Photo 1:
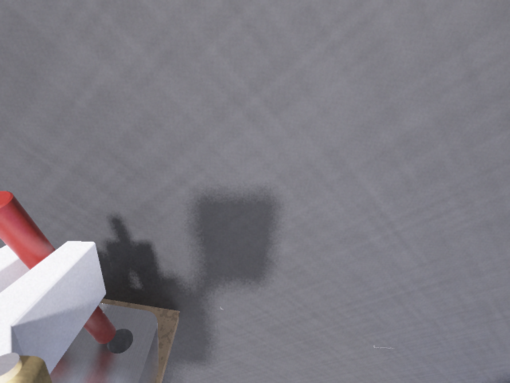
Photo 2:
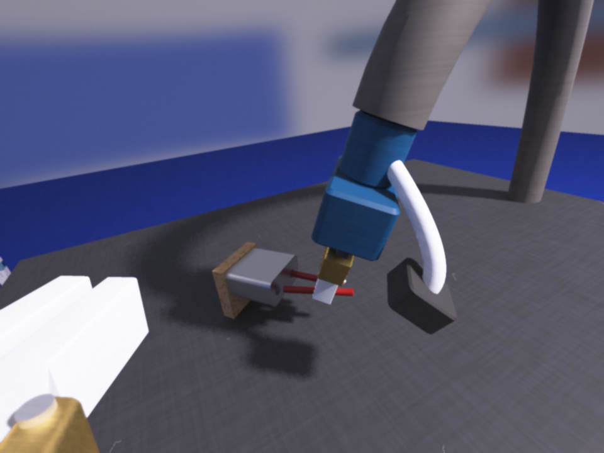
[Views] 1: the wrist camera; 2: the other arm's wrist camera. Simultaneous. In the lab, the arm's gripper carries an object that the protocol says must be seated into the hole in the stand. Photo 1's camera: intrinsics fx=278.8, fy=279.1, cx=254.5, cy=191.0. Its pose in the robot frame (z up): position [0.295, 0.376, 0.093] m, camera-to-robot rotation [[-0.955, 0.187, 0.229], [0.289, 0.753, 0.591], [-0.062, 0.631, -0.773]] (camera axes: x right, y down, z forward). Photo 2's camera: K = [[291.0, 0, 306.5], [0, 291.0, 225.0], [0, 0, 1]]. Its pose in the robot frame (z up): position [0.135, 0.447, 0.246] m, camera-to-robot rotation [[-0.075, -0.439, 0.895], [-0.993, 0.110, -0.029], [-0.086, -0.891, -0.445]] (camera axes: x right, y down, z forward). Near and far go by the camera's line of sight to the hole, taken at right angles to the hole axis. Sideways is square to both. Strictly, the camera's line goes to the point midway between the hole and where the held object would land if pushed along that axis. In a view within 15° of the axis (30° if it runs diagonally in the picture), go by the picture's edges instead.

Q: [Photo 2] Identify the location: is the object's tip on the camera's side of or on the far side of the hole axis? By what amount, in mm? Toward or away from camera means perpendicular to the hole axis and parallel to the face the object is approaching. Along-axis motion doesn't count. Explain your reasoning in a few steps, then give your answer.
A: Photo 2: leading end at (283, 289), hole at (277, 291)
Photo 1: leading end at (106, 334), hole at (120, 340)
Let g be the gap along the axis, d the offset away from photo 2's camera, and s the offset downward in photo 2
s ≈ -3.7 mm
In photo 2 it looks 5.9 mm out along the axis: 0.89 g + 0.46 d = 5.9
In photo 1 it looks 4.4 mm out along the axis: 0.4 g + 0.9 d + 0.19 s = 4.4
Solving: g = 4.8 mm, d = 3.5 mm
Final answer: 3.5 mm to the far side

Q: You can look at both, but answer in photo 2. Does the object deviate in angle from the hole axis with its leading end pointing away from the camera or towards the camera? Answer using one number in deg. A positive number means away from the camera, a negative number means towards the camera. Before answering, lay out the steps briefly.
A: If it were straight, the object would be seen about 64° from end-on
It's seen about 72° from end-on
Its back end leans 72 - 64 = 8° away from the camera, so its leading end points towards the camera
Final answer: -8

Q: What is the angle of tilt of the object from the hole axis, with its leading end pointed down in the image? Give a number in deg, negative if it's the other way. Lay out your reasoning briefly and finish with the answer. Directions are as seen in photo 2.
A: Leading end at (283, 289)
50 mm back along its center line: (329, 291)
If it were straight, that would be at (326, 299)
The difference has a component of 8.5 px up in the image
At about 0.99 px/mm, that's 8.5 / 0.99 = 8.6 mm
Its back end leans asin(8.6 / 50) = 10° that way, so its leading end points down in the image
Final answer: 10

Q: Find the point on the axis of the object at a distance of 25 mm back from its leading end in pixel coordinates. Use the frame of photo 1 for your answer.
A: (81, 304)

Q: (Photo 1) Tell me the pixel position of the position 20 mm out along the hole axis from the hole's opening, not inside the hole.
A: (115, 318)

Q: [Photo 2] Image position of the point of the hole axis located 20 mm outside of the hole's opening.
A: (294, 295)

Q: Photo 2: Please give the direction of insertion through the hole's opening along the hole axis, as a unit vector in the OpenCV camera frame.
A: [-0.91, -0.12, 0.41]

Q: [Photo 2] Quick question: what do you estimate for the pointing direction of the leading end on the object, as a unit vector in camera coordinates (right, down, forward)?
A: [-0.97, 0.01, 0.24]

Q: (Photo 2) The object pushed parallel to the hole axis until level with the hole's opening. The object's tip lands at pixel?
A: (280, 288)

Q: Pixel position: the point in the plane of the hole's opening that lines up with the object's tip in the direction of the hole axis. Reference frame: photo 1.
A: (107, 339)
